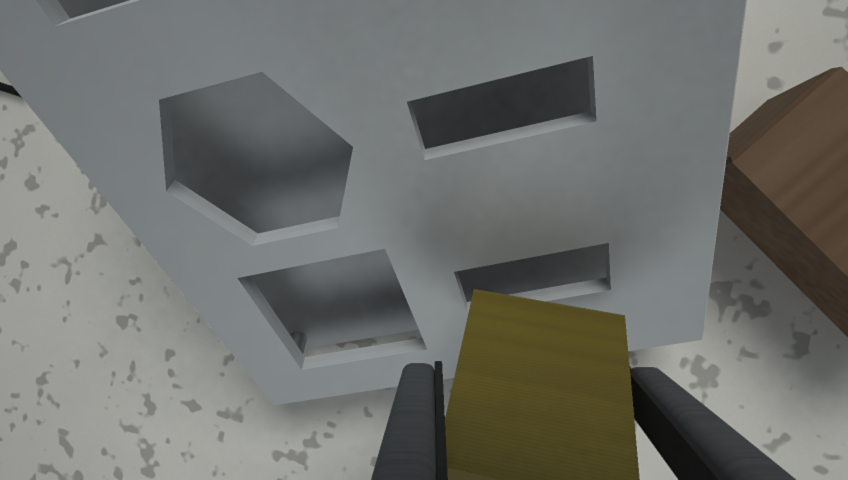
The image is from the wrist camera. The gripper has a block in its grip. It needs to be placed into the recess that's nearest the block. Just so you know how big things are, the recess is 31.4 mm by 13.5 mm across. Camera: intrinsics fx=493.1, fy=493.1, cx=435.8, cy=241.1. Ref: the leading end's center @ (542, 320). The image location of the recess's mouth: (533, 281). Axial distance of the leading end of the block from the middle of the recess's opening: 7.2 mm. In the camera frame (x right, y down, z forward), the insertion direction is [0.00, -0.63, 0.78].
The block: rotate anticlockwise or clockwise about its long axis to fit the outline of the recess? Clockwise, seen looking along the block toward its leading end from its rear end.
anticlockwise
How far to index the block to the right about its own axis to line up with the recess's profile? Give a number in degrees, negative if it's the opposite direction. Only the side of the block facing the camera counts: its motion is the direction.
-16
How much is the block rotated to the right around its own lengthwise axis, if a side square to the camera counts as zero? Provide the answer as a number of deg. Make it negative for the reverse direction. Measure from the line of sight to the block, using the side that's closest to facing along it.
+7
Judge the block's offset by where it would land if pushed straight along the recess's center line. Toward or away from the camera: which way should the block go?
Toward the camera
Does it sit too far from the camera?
Yes.
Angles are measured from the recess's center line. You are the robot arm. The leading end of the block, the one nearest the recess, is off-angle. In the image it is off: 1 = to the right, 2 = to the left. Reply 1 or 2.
1
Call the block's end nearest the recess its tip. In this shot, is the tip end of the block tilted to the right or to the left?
It's tilted to the right.
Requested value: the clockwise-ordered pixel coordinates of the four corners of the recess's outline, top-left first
(453, 271), (608, 242), (610, 290), (467, 314)
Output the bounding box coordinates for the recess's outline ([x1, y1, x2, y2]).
[453, 242, 610, 314]
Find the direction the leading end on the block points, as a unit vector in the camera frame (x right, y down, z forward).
[0.21, -0.64, 0.74]
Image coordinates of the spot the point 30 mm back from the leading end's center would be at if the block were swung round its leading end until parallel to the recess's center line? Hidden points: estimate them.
(574, 463)
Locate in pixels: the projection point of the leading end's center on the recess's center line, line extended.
(539, 305)
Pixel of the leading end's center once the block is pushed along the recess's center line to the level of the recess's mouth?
(537, 295)
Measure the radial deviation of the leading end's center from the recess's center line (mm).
5 mm
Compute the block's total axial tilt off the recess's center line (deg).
12°
